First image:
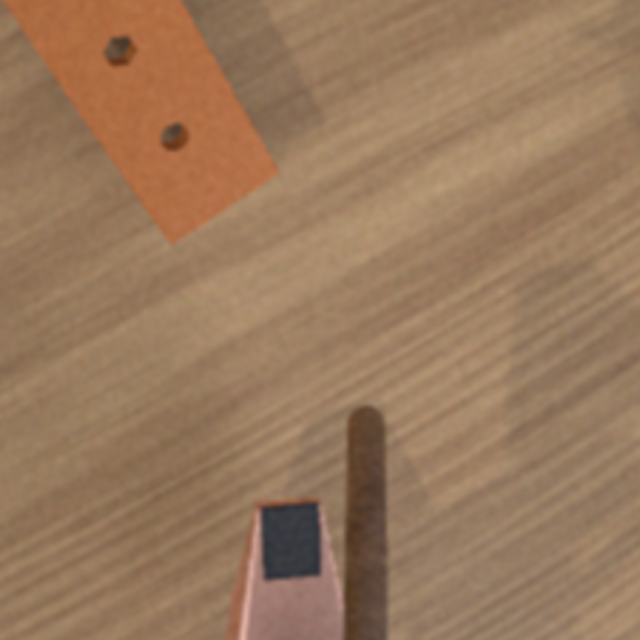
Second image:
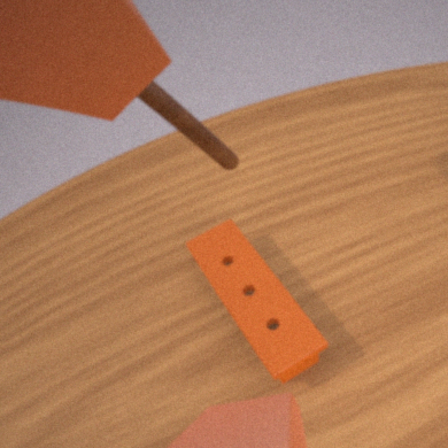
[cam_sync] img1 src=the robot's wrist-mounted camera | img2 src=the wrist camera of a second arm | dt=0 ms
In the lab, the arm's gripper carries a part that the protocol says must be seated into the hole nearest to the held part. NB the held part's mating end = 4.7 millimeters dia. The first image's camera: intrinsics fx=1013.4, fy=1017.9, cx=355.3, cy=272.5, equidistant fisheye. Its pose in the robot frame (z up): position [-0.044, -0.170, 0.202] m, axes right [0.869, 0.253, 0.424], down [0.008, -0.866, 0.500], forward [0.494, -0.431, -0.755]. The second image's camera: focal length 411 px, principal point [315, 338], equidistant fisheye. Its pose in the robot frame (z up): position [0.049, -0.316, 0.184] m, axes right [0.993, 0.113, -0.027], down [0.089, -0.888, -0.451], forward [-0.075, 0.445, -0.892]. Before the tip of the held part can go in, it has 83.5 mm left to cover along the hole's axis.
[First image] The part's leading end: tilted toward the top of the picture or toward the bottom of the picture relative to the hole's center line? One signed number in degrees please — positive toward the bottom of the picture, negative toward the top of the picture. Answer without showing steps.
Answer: -9

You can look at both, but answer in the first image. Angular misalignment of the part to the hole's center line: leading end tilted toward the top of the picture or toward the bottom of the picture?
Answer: Up

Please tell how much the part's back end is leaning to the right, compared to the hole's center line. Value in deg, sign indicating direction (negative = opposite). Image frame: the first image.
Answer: -25

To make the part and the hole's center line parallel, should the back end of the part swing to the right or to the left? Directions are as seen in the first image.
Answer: Right

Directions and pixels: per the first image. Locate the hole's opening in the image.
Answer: [174, 137]

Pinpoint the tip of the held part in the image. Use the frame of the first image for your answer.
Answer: [366, 410]

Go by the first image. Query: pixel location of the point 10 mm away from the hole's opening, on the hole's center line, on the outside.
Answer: [190, 159]

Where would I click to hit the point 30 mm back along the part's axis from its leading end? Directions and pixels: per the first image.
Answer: [365, 630]

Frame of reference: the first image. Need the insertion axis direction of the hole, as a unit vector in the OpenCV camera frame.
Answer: [-0.42, -0.50, 0.75]

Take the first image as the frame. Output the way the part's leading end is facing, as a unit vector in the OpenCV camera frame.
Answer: [0.01, -0.67, 0.74]

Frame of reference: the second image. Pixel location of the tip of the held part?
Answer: [234, 165]

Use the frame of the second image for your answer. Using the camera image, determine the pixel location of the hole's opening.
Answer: [272, 324]

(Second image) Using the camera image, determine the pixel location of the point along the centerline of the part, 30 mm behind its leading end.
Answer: [154, 96]

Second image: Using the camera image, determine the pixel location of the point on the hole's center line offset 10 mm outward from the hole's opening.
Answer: [269, 312]

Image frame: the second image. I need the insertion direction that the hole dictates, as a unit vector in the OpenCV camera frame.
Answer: [0.03, 0.45, 0.89]

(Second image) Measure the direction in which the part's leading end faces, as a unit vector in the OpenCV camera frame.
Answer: [0.42, 0.20, 0.89]

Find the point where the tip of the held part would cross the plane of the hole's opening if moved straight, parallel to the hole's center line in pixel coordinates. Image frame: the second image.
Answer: [271, 324]

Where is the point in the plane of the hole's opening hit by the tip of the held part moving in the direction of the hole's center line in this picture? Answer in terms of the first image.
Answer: [172, 137]

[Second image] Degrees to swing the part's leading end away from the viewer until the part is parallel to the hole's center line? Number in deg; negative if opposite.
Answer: -7

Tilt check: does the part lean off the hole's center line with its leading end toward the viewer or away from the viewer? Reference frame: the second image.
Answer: Away
